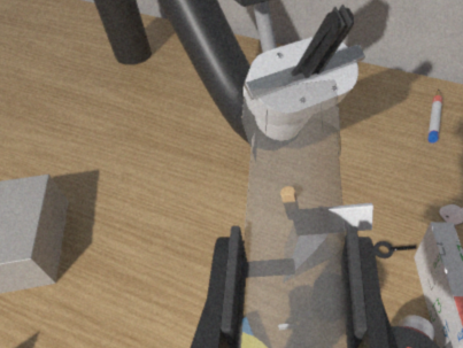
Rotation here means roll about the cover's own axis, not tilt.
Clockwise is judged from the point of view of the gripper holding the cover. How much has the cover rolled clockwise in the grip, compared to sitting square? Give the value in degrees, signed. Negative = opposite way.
-8

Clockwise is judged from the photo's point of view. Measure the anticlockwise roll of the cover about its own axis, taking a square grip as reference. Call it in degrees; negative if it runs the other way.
8

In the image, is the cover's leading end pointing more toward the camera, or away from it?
away
